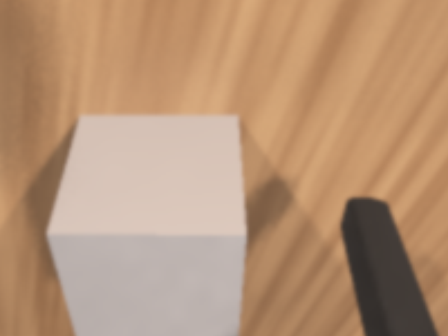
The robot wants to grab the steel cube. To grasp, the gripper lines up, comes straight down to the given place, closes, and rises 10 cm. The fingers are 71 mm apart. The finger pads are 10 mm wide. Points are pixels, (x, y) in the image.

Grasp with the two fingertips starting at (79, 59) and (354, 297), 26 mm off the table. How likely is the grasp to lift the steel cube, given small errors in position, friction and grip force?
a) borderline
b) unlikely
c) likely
b
